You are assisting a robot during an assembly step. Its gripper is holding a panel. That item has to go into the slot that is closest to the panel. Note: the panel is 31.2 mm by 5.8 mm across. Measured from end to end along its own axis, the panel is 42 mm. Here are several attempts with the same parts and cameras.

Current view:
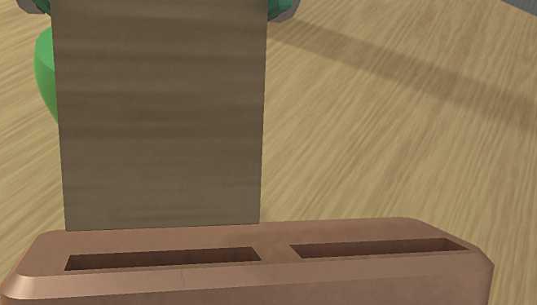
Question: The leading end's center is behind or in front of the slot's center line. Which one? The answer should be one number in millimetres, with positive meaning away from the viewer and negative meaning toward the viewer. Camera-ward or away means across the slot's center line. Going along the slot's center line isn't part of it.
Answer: 0.0
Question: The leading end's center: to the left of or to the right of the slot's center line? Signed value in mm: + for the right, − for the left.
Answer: 0.0
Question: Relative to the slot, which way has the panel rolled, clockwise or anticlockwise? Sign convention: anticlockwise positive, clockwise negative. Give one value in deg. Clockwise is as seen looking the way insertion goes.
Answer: 0
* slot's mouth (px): (165, 257)
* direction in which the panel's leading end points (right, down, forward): [-0.01, 0.97, 0.23]

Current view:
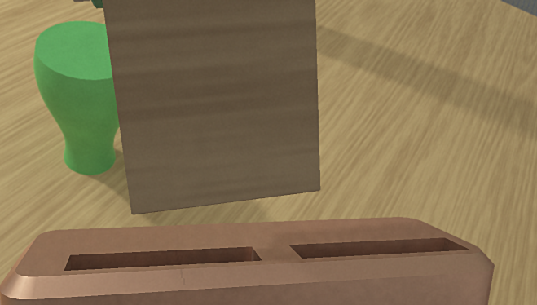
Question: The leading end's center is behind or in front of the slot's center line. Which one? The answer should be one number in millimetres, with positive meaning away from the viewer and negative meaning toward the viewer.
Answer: 0.7
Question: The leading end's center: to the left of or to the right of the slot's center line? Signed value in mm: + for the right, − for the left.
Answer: 10.2
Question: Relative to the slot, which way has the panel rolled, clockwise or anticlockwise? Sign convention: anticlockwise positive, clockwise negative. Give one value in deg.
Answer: 0
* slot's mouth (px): (165, 257)
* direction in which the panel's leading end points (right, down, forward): [0.09, 0.97, 0.25]

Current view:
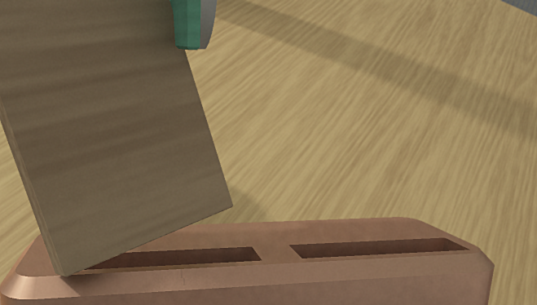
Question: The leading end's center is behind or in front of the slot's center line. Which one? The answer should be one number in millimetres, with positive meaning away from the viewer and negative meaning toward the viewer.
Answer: -1.2
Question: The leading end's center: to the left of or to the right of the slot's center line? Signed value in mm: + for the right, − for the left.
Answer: -2.2
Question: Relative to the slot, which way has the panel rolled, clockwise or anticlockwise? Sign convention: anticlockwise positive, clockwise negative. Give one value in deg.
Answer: 26
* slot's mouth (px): (165, 257)
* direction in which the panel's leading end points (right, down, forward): [0.30, 0.95, 0.10]

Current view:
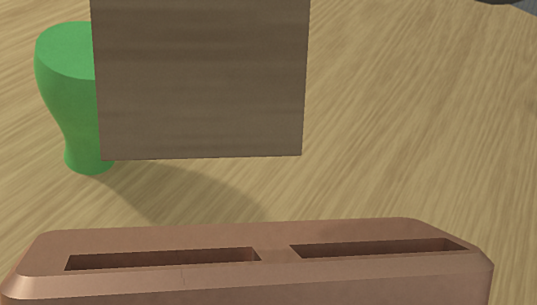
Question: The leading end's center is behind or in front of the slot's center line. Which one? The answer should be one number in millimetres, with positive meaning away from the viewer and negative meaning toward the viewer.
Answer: -0.7
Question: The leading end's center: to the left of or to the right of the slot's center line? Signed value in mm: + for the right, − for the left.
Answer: 6.1
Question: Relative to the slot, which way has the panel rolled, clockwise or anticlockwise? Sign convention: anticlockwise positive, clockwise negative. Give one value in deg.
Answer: -2
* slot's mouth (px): (165, 257)
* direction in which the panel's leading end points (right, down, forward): [0.00, 0.96, 0.28]
